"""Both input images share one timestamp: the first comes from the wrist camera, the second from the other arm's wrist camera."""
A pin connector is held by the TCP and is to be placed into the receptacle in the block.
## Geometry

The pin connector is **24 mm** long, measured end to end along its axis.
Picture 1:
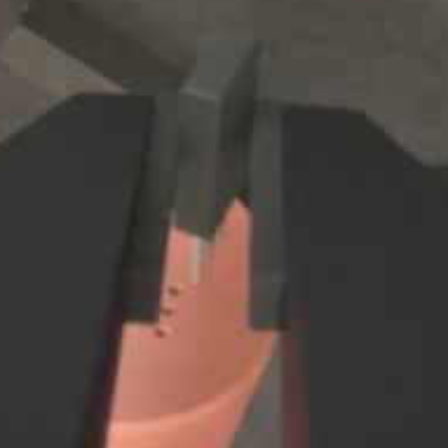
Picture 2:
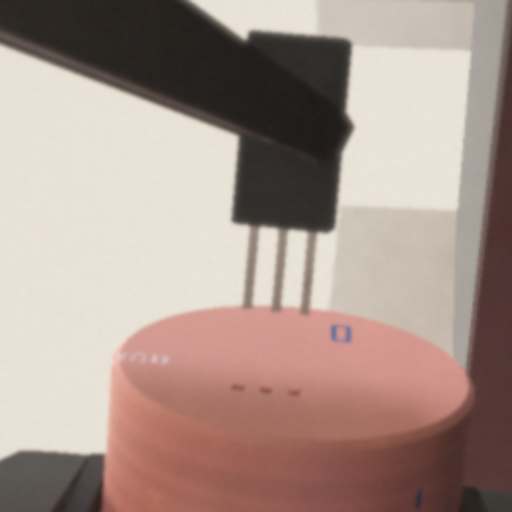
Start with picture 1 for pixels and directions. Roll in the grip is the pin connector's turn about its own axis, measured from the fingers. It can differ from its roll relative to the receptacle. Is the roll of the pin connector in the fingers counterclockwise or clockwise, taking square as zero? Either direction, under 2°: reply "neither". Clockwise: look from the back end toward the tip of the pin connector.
Clockwise
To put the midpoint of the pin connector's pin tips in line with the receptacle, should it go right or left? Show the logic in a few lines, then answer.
Tip at (207, 260), receptacle at (168, 310)
Gap along the axis ≈ 8.1 mm
Pushed straight in, it lands at (186, 315)
Its miss has a component of 17.9 px right
Scale that way ≈ 10.86 px/mm
Offset = 17.9 / 10.86 = 1.6 mm
So: Left
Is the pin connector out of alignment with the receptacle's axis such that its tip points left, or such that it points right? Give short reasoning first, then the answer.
Tip at (207, 260)
20 mm back along its center line: (219, 96)
If it were straight, that would be at (267, 108)
The difference has a component of 49.1 px left
At about 12.17 px/mm, that's 49.1 / 12.17 = 4.0 mm
Its back end leans asin(4.0 / 20) = 12° that way, so its tip points right
So: Right
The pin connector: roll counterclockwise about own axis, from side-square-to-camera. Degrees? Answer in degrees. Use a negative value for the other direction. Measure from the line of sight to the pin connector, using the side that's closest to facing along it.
-20
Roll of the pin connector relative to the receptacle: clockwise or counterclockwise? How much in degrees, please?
Clockwise, 9°
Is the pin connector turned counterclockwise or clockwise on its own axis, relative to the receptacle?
Clockwise
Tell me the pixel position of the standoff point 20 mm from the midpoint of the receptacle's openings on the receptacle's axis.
(223, 167)
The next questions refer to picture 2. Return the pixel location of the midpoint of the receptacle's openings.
(267, 390)
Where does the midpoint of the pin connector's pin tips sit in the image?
(275, 311)
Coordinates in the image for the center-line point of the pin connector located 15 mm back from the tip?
(291, 139)
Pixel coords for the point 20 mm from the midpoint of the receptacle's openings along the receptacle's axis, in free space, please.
(287, 174)
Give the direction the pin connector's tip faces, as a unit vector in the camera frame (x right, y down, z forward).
[-0.09, 0.99, 0.08]
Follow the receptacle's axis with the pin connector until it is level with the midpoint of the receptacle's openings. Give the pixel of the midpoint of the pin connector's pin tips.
(268, 397)
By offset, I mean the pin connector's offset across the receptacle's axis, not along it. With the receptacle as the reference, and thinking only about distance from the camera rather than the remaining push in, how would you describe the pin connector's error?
Closer to the camera than the target
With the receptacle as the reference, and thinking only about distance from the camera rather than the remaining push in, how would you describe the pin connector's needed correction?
Further from the camera
